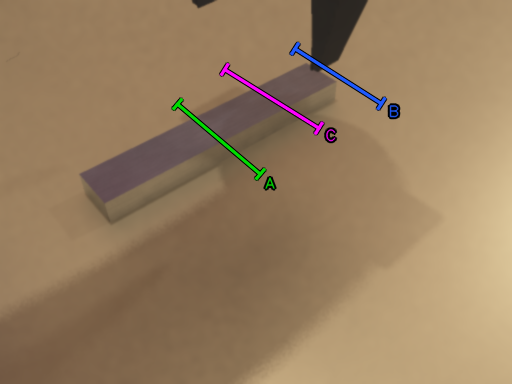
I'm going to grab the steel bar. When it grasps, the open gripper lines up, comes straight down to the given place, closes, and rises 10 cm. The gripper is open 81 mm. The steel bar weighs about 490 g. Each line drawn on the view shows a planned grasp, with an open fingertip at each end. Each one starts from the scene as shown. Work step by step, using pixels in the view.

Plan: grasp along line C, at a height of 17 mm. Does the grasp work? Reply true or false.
Open fingertips: [224, 69] and [318, 128]
Way in: clear.
Between the pads: nothing. They close 3 mm short of it.
Answer: false

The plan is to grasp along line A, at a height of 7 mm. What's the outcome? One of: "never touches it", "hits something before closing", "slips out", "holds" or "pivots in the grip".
Open fingertips: [177, 104] and [260, 174]
Way in: clear.
The fingers overlap it by 7 mm from their tips.
Width at the pads: 27 mm
Once gripped, the pads press on it head-on.
Weight: about 490 g
Center of mass: [219, 133], 4 mm horizontally from the middle of where it's gripped
The pads can hold that.
Answer: holds
